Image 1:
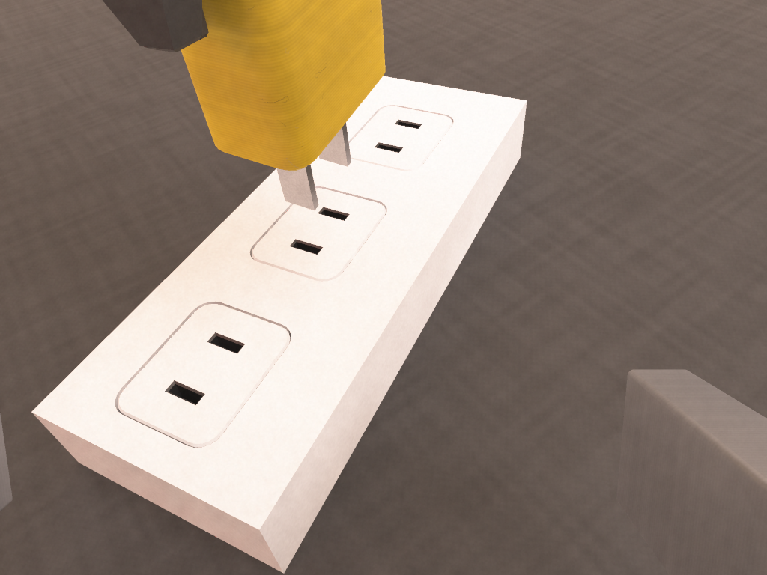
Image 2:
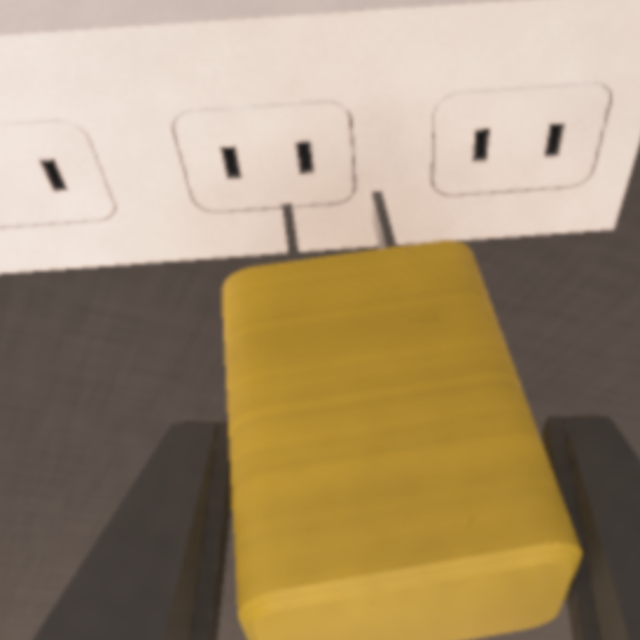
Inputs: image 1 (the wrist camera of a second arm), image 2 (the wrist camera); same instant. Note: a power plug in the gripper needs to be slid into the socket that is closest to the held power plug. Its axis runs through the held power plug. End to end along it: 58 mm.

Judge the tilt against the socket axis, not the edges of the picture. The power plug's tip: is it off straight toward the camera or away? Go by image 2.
Away, by 4°.
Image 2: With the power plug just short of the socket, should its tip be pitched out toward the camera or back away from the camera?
Out toward the camera
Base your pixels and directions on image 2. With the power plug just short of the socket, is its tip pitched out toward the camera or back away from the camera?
Back away from the camera
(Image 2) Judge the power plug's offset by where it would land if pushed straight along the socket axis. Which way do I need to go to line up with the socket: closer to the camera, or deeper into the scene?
Deeper into the scene.
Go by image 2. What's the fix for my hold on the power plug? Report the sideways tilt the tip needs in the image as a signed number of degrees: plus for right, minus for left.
5°
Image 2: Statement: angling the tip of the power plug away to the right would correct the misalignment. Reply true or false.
true
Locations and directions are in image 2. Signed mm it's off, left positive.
-10.0 mm
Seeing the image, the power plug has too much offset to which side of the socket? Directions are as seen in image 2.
The right
